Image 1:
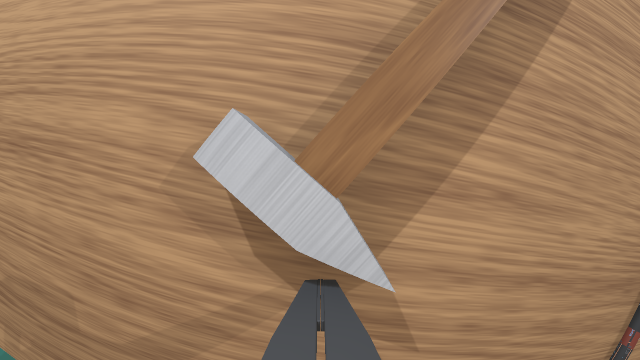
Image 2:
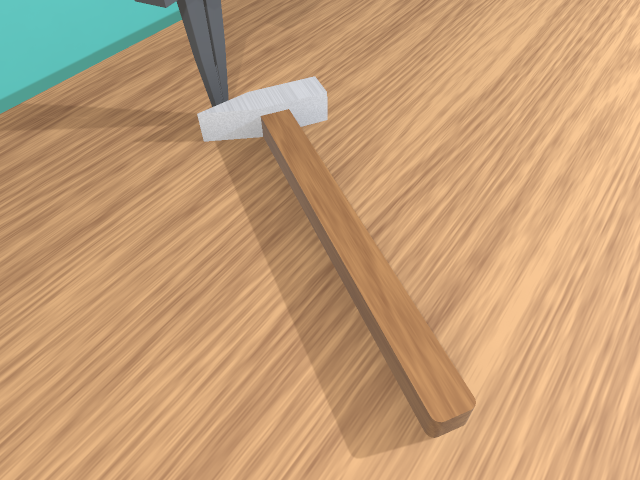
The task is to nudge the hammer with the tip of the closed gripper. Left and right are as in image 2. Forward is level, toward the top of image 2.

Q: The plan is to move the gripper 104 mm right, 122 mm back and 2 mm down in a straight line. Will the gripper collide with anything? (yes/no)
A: yes
